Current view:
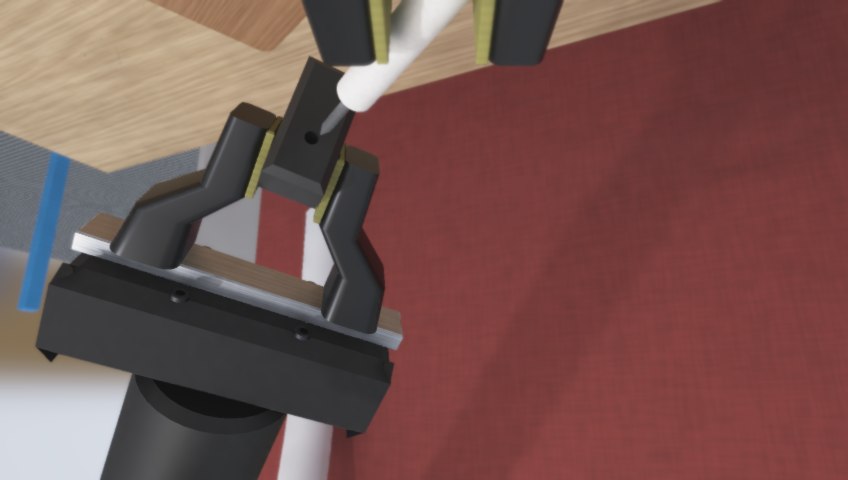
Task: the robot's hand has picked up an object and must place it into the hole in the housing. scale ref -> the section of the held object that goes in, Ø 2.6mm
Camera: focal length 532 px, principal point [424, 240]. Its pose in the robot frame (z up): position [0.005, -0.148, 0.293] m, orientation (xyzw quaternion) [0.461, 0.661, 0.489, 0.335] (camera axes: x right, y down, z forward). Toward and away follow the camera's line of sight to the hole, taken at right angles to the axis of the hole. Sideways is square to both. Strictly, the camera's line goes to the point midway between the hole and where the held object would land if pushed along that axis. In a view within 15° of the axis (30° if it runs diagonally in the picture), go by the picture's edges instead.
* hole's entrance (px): [311, 137]
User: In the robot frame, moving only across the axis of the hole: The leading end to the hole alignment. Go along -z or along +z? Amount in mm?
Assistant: 0 mm
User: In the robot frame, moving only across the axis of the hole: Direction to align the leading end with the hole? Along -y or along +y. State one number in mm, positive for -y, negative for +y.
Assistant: +2
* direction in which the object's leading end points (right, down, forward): [-0.54, 0.29, 0.79]
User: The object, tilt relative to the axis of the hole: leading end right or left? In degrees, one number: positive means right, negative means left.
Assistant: -8
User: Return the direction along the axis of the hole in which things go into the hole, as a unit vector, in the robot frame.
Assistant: [0.99, 0.00, -0.12]
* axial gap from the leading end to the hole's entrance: 3 mm
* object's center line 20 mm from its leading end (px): [357, 91]
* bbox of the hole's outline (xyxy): [304, 131, 318, 144]
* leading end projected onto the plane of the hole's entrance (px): [318, 138]
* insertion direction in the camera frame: [-0.35, 0.17, 0.92]
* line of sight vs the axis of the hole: 22°
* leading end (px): [320, 134]
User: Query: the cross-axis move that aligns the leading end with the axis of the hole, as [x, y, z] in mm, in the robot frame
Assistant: [0.0, -1.7, 0.0]
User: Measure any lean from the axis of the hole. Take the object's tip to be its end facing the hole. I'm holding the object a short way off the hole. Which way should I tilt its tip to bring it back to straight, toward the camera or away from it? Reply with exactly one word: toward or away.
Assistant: away
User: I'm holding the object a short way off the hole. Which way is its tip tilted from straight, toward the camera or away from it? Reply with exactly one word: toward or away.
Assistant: toward
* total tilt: 15°
